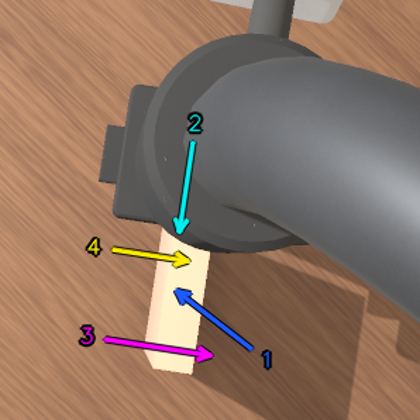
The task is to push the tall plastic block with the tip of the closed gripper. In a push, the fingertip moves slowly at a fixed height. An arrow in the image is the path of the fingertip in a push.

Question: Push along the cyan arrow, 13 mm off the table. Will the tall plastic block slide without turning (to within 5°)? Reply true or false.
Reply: true
